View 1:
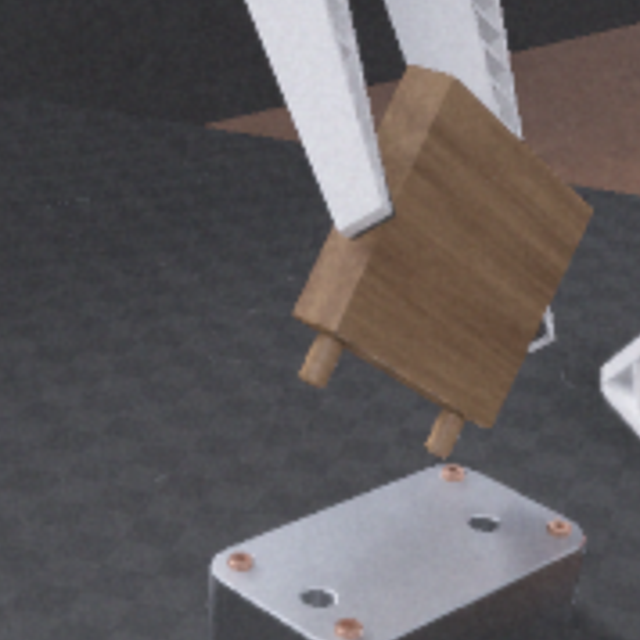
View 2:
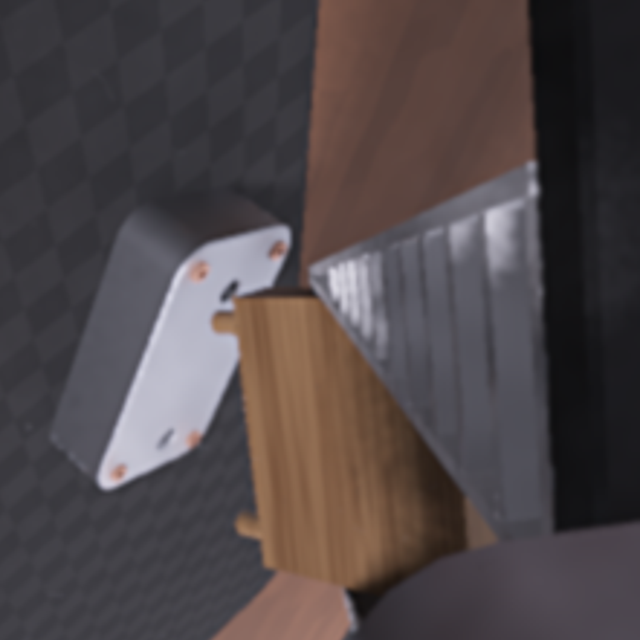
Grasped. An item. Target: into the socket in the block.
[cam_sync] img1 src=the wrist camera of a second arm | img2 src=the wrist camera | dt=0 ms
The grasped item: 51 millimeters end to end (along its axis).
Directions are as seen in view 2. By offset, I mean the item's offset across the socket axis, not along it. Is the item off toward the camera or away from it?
toward
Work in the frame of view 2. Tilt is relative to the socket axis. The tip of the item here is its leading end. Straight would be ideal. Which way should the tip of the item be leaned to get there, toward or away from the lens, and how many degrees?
Toward the lens, 25°
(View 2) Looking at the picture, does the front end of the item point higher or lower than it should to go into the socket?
lower
